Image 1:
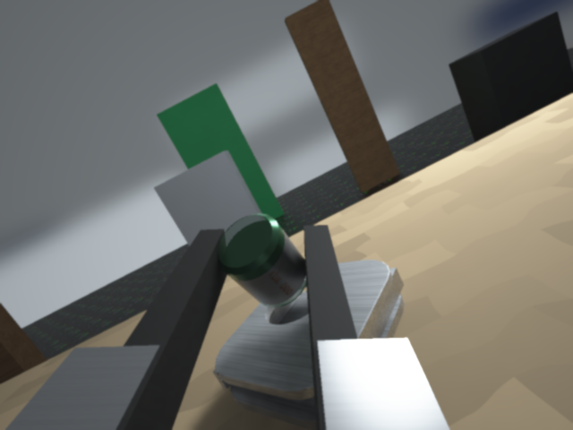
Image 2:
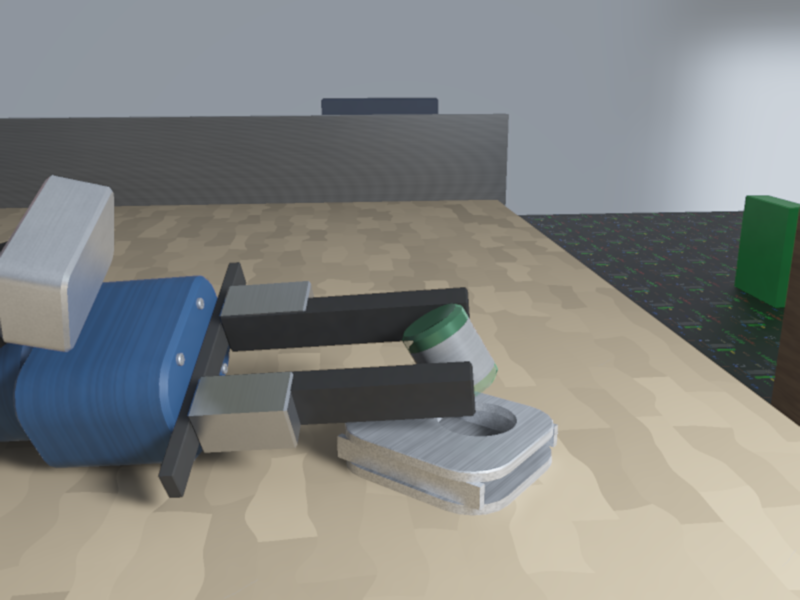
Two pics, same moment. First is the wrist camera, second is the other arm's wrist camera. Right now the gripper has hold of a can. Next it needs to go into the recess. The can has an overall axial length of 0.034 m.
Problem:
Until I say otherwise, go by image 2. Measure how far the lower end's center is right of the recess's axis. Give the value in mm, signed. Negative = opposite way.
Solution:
-3.2

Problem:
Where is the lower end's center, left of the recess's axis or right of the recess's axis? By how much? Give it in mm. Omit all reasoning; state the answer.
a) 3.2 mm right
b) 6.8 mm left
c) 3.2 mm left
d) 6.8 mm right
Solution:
c

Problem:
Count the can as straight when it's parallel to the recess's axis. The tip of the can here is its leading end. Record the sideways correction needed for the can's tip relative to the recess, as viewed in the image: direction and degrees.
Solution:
Left, 30°

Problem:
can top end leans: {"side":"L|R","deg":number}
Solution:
{"side":"L","deg":30}
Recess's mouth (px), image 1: (296, 300)
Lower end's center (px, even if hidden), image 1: (282, 280)
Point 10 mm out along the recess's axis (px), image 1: (286, 283)
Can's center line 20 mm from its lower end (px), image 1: (261, 258)
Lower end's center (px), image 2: (470, 387)
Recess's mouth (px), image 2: (476, 418)
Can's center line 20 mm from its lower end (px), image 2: (446, 348)
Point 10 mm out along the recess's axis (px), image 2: (477, 396)
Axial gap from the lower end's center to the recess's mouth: 13.9 mm
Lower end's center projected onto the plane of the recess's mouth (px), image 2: (469, 417)
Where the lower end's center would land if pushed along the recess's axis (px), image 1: (295, 303)

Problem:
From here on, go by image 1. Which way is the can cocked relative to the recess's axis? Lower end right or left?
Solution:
Right
